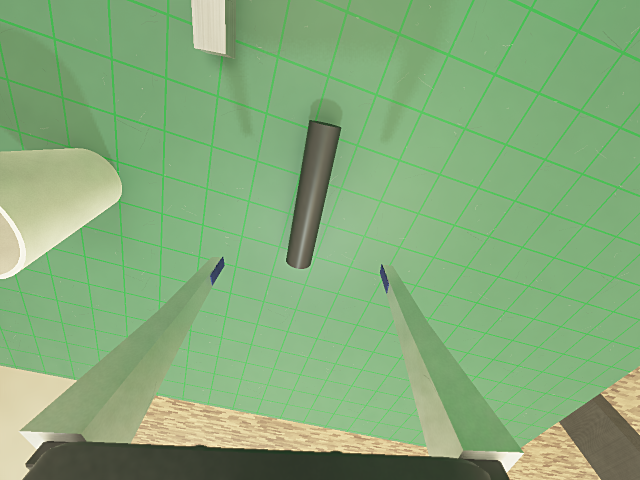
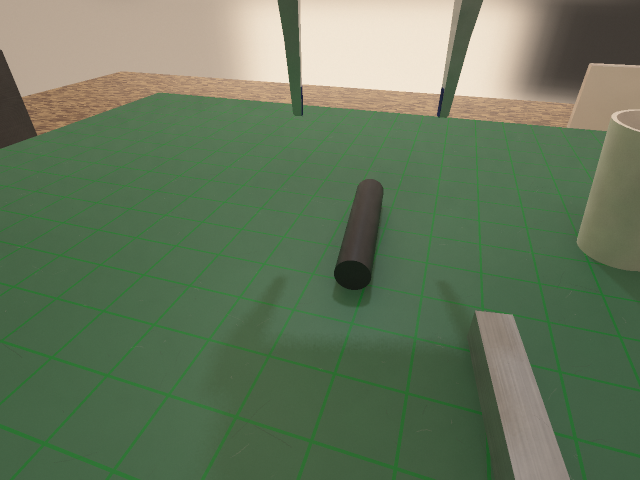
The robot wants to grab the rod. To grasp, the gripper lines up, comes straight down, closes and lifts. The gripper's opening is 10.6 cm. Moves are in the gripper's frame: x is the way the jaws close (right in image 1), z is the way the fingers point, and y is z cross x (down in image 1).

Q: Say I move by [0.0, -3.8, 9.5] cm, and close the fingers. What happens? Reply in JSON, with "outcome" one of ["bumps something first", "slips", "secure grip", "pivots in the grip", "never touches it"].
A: {"outcome": "secure grip"}

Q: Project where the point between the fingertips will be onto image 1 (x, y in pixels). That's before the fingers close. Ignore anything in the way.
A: [310, 173]

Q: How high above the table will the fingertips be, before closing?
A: 1.6 cm

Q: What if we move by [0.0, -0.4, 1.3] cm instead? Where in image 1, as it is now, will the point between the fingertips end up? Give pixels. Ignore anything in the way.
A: [303, 250]

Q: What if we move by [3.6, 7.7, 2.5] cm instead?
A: [343, 321]

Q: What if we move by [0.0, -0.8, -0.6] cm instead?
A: [301, 260]

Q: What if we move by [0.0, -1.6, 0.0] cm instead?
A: [302, 244]

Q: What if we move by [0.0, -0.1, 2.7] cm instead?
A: [305, 243]

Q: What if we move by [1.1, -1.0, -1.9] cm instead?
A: [318, 269]

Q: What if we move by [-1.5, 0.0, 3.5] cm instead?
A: [287, 239]

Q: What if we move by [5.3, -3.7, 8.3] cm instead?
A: [369, 181]
